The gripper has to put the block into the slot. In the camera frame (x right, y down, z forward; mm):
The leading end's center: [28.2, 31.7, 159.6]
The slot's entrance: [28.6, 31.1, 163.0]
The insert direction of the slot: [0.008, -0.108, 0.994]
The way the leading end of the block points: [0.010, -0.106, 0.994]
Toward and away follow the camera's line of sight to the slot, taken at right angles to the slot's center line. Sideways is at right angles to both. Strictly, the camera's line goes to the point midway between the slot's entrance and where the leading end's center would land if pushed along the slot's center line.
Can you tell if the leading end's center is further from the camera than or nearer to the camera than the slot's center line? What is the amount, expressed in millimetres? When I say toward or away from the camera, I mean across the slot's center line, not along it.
Further, 0.1 mm
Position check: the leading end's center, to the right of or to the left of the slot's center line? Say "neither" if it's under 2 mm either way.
neither
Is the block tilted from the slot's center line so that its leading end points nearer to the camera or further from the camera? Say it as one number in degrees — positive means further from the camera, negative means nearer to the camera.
0
